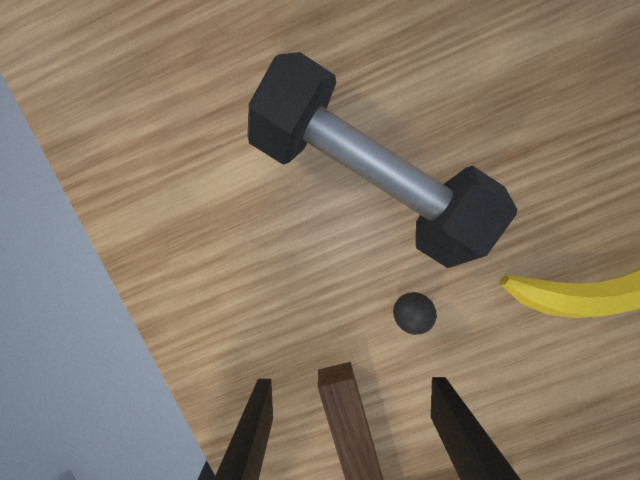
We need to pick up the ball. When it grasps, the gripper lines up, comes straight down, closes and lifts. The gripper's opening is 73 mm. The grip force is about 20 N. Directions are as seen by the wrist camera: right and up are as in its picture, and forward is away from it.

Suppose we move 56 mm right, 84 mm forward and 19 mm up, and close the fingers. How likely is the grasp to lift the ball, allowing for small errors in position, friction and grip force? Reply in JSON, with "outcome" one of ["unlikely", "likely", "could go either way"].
{"outcome": "likely"}

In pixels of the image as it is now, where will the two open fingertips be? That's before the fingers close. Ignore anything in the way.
(365, 313) and (463, 312)

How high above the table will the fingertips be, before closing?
16 mm

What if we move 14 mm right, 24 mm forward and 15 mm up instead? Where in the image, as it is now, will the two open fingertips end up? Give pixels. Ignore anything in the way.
(305, 348) and (441, 347)

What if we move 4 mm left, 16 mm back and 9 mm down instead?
(255, 442) and (435, 441)
